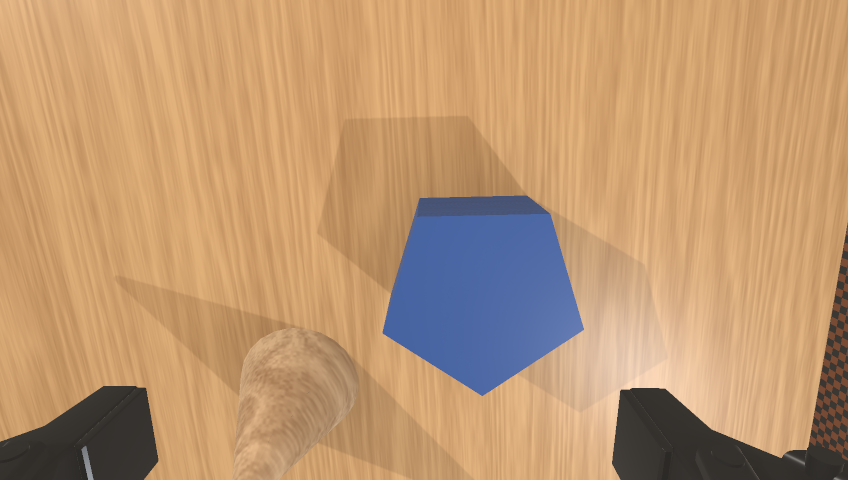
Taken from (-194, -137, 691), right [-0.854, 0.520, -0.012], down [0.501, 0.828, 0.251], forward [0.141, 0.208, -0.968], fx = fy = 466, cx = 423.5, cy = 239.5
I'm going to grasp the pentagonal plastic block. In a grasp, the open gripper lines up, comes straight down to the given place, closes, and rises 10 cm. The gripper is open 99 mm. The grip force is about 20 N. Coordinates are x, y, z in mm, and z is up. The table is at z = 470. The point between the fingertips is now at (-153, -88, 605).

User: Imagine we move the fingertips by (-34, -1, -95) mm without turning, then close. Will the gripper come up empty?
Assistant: No

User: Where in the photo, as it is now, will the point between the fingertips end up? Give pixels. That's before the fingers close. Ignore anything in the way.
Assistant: (476, 233)

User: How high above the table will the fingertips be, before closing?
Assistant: 40 mm
